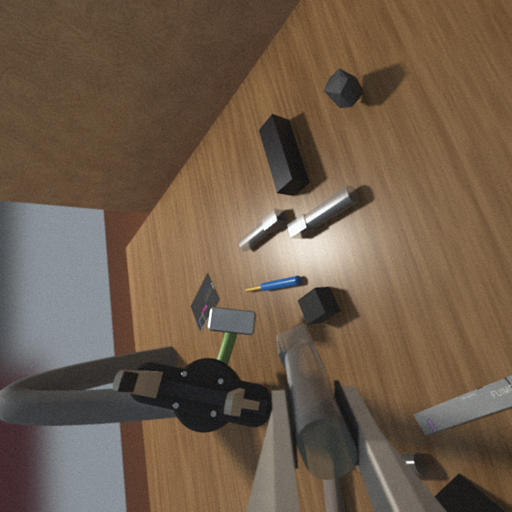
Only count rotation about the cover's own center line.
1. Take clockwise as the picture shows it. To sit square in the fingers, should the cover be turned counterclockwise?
no
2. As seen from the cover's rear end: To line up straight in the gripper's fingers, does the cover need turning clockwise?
yes
